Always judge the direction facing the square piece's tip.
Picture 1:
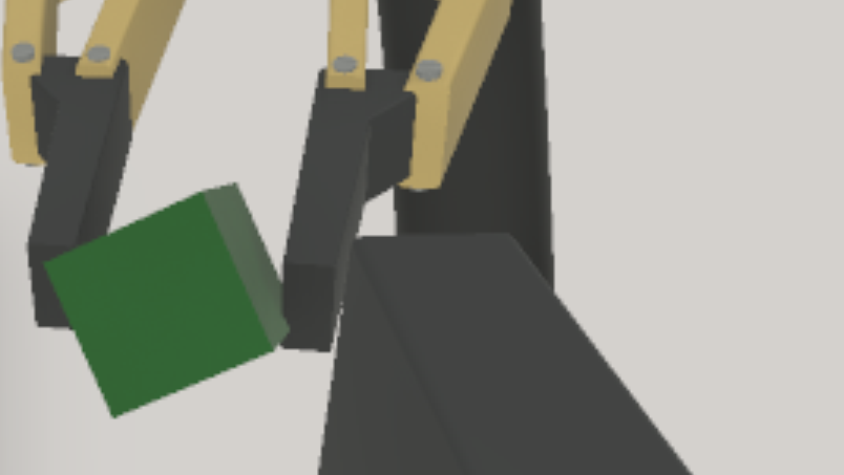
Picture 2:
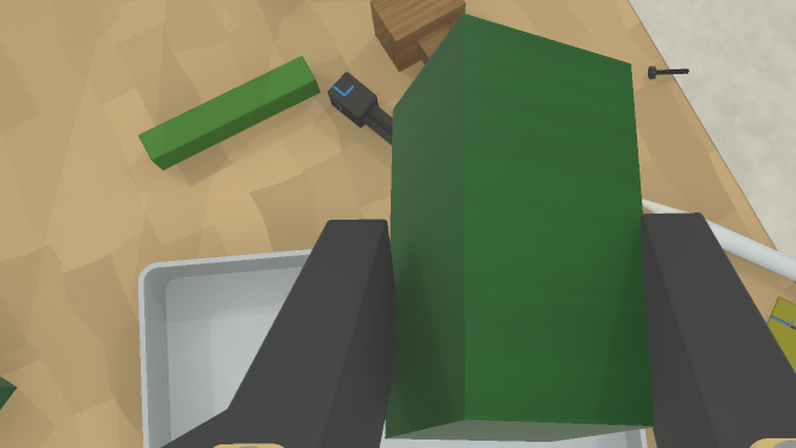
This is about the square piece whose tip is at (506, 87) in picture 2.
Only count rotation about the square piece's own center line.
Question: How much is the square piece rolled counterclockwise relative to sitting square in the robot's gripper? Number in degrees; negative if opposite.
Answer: +29
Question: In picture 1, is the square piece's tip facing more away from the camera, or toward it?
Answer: Toward
